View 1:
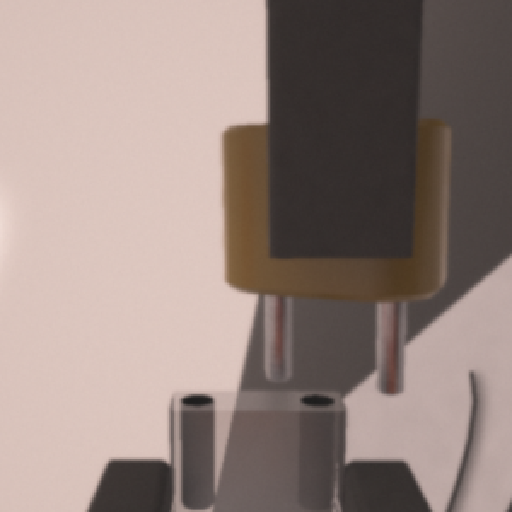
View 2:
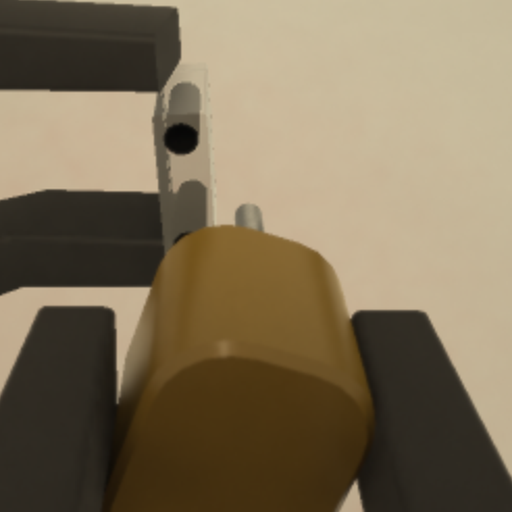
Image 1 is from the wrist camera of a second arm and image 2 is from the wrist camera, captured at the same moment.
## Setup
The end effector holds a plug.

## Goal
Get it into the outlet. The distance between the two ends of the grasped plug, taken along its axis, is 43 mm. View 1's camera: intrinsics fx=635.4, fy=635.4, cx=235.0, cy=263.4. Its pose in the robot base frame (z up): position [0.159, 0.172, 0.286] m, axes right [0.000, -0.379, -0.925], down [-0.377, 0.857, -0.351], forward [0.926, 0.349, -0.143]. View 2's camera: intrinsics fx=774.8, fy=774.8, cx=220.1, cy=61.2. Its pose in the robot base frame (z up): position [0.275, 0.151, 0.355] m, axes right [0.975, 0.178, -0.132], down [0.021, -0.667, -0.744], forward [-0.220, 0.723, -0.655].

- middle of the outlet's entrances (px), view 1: [257, 400]
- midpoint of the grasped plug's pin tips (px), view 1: [332, 385]
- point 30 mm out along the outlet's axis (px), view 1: [259, 210]
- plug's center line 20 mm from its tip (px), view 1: [333, 267]
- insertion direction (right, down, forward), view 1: [0.00, 0.99, 0.16]
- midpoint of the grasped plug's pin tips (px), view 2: [228, 263]
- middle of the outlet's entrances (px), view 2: [185, 194]
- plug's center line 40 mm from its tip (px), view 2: [234, 463]
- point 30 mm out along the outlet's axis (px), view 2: [176, 318]
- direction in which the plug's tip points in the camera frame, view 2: [-0.01, -0.32, 0.95]
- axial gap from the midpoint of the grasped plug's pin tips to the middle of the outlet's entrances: 0 mm
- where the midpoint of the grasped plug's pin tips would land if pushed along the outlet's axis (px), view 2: [228, 262]
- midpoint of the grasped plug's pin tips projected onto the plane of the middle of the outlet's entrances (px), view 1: [332, 387]
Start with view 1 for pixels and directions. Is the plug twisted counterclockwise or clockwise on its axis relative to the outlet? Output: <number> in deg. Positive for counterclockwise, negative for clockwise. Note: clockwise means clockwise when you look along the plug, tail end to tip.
-22
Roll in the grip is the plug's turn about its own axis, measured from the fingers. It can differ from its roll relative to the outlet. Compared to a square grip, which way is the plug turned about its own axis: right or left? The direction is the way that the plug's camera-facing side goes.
left
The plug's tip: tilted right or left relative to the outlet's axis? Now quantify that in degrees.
right, 1°
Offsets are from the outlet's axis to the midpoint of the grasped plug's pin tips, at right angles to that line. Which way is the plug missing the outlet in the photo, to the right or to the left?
It's missing it to the right.
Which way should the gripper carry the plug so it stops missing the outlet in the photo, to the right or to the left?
It should carry it to the left.
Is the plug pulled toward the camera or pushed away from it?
pushed
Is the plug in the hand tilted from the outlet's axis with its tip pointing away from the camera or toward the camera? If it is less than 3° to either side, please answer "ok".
ok
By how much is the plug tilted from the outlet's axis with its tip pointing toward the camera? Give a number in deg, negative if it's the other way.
0
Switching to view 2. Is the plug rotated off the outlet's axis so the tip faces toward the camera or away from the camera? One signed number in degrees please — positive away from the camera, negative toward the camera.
1
